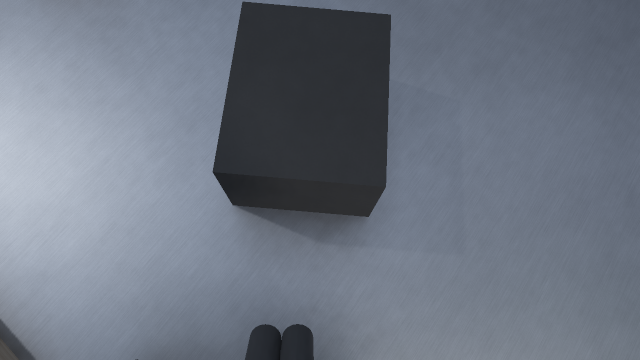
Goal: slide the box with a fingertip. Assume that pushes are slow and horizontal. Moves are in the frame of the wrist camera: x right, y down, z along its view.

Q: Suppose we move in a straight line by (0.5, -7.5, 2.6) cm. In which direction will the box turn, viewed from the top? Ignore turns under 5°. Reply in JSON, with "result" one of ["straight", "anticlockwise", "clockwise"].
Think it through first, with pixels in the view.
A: The push goes from (282, 340) to (300, 141).
In the view, it goes mostly up.
The center of mass is at (308, 114). Projected to the push's height, it's at (308, 99).
The push's line passes through the center of mass.
Pushing up, through the center of mass, slides it with almost no turn.
Answer: {"result": "straight"}

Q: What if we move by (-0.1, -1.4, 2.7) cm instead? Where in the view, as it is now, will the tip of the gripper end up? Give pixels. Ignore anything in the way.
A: (285, 283)

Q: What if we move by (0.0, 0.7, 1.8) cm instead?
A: (285, 341)
